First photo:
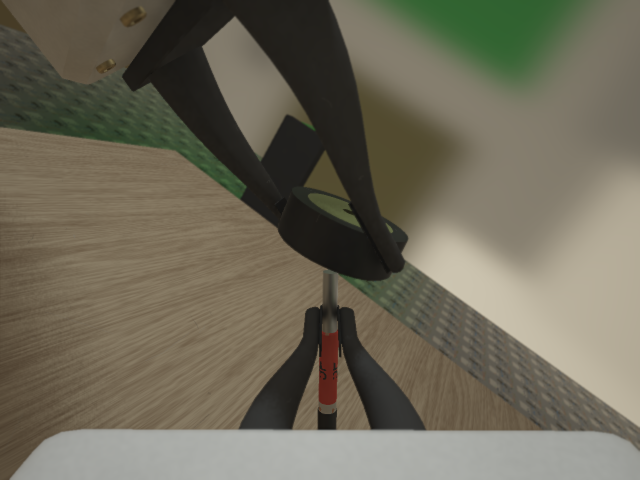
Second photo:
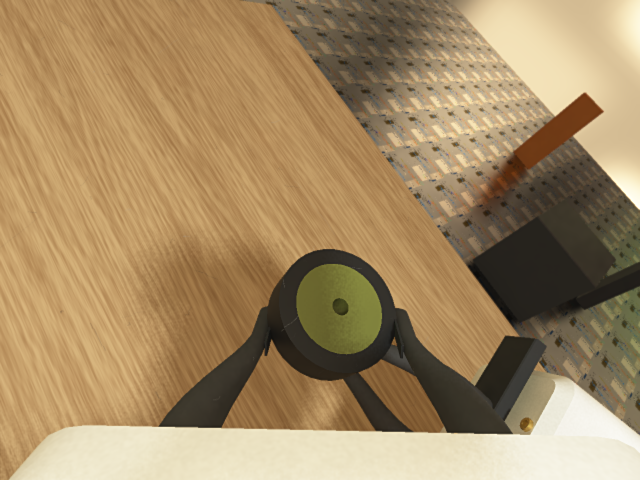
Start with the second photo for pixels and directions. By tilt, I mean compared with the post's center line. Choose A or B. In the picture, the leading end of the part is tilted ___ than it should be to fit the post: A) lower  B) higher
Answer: A

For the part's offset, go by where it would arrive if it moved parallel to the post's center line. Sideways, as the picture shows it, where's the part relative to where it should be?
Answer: Too far right

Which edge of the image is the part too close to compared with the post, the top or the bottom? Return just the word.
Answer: bottom

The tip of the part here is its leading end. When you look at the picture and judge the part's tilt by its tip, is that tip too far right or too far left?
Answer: The tip is too far left.

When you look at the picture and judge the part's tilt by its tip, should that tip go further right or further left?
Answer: The tip should go further right.

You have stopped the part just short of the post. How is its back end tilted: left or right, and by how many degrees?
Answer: Right, 16.9°
